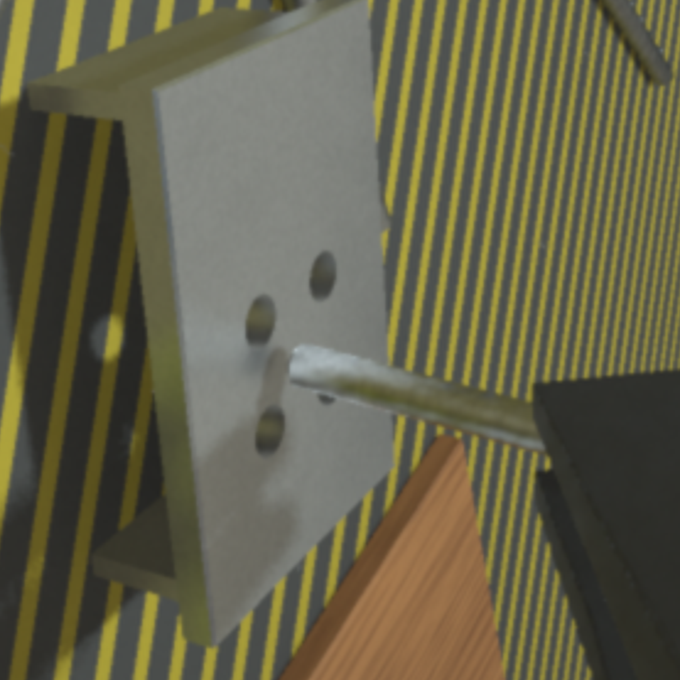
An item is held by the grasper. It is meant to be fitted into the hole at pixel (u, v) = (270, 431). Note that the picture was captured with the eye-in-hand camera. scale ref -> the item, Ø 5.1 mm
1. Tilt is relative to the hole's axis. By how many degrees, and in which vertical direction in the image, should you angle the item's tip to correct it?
2.9° down

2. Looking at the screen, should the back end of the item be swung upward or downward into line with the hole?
upward

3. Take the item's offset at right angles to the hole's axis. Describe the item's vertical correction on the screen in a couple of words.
Move it down

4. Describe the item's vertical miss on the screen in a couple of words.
Too far up

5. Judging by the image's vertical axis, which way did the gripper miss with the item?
Up
